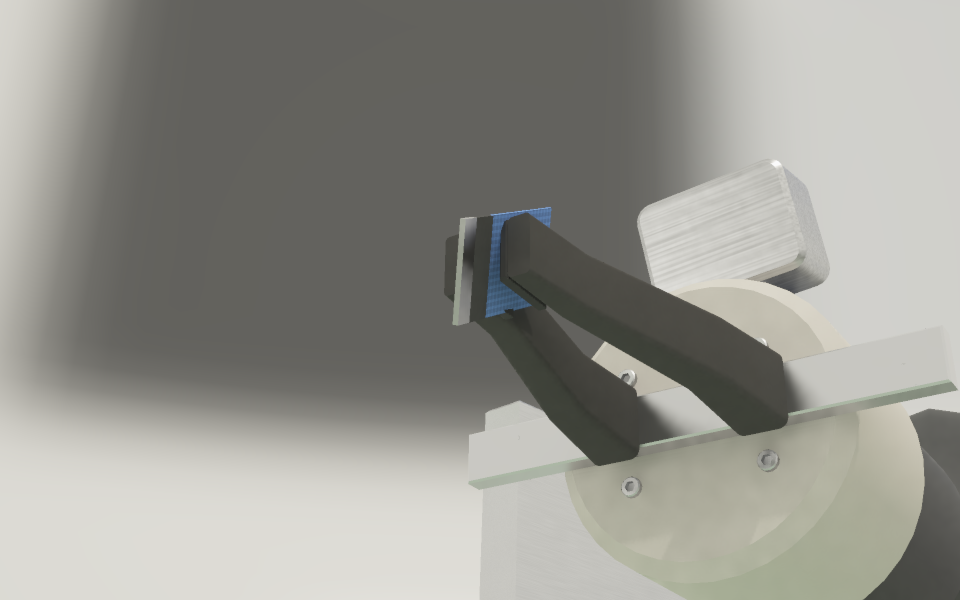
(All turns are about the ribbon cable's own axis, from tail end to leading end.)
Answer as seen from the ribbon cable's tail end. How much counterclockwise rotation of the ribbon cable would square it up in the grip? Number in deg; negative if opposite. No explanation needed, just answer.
-23
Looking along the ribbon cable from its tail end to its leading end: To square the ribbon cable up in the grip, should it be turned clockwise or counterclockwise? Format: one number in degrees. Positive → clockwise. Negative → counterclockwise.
23
